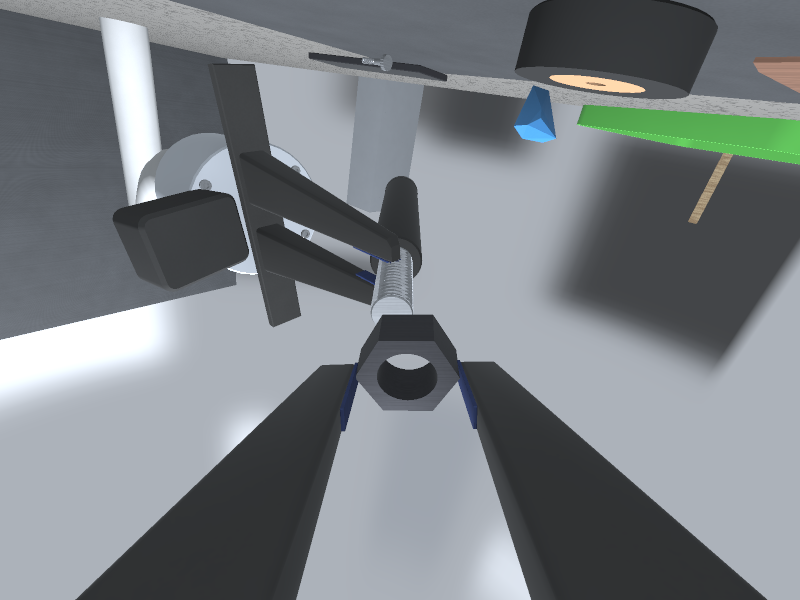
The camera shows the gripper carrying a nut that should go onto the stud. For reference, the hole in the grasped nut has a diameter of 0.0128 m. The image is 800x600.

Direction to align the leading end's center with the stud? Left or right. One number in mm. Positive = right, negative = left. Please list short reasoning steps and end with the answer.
Leading end at x=408, y=348, stud at x=391, y=314
Gap along the axis ≈ 15.1 mm
Pushed straight on, it lands at x=408, y=314
Its miss has a component of 16.7 px right
Scale that way ≈ 3.71 px/mm
Offset = 16.7 / 3.71 = 4.5 mm
Answer: -4.5
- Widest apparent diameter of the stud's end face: 43 px
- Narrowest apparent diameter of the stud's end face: 36 px
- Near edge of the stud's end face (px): x=392, y=295
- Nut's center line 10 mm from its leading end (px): x=407, y=377
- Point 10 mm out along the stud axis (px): x=390, y=335
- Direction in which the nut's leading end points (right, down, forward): [0.04, -0.50, 0.86]
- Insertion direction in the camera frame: [0.02, -0.49, 0.87]
